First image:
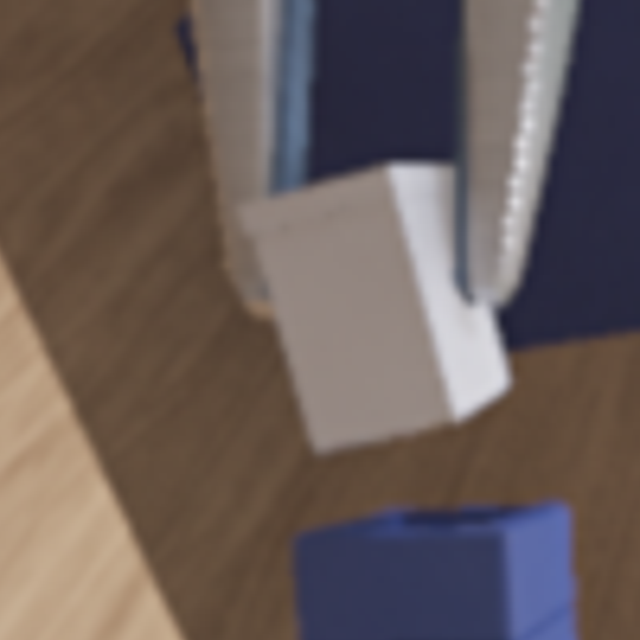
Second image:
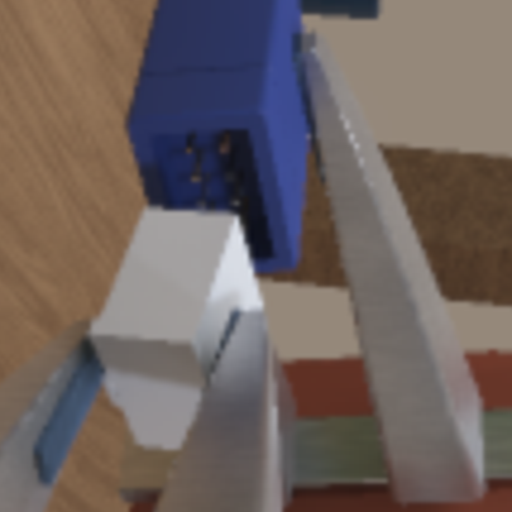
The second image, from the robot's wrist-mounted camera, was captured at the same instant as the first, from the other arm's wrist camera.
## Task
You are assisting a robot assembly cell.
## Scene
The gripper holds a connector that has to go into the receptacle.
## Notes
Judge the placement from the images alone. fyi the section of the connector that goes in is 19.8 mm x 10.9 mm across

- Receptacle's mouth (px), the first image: [438, 517]
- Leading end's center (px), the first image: [418, 419]
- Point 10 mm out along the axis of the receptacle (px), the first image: [431, 391]
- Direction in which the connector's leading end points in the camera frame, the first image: [0.24, 0.95, 0.19]
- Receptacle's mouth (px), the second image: [214, 199]
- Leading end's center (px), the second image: [209, 266]
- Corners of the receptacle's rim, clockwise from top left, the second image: [148, 135], [248, 128], [275, 259], [183, 264]
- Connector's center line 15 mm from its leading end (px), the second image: [172, 372]
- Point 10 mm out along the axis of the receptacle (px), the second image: [204, 257]
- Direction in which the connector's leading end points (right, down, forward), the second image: [0.22, -0.72, 0.65]
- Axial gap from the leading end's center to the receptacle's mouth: 8 mm
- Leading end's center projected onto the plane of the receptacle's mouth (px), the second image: [216, 220]
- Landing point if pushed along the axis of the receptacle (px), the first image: [424, 521]
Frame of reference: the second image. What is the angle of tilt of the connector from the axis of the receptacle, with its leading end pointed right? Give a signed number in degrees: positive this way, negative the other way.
8
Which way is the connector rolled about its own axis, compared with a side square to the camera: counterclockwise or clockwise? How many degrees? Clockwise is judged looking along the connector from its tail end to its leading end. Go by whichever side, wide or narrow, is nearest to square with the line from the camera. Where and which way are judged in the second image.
Counterclockwise, 24 deg
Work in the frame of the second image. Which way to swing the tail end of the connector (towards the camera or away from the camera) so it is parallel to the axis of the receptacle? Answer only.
Towards
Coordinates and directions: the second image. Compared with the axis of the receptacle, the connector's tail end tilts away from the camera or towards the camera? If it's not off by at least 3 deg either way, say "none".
Away
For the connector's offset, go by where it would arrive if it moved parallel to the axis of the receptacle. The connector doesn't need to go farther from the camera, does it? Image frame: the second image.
No, it doesn't.
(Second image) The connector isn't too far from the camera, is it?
Yes, it is.
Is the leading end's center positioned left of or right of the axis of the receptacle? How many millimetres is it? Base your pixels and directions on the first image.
Left, 1 mm
